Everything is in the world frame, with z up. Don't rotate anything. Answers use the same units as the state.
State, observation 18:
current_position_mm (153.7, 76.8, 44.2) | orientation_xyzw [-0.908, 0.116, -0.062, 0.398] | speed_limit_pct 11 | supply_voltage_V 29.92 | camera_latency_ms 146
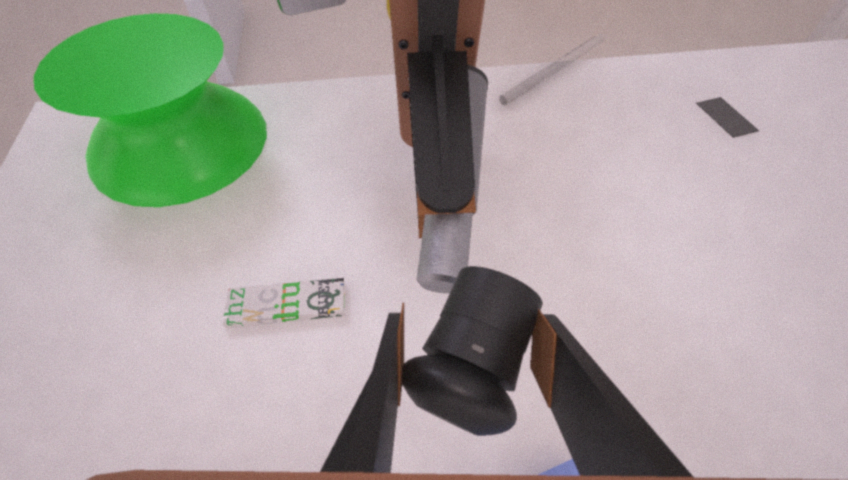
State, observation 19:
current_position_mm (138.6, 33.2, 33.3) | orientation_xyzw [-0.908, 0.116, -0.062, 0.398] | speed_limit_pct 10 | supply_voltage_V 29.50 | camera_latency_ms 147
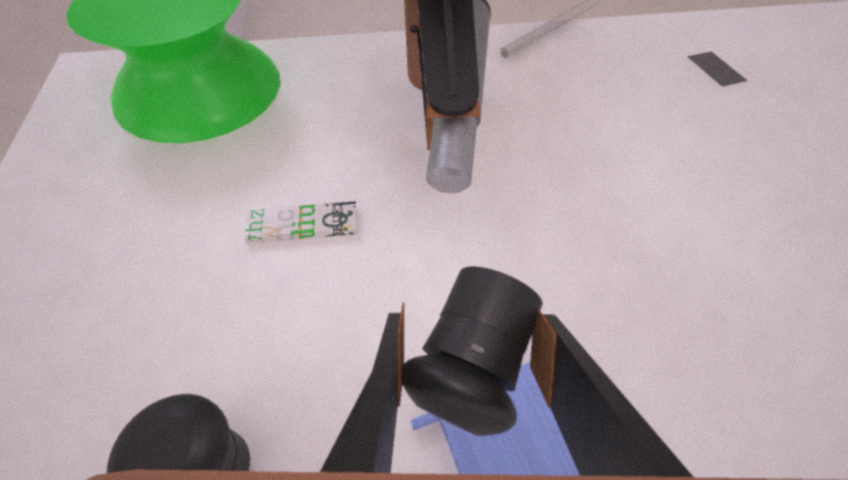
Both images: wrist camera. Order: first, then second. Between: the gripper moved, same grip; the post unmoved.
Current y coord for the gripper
33.2 mm
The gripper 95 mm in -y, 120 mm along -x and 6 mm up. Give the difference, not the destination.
(-120.0, -95.0, 6.0)
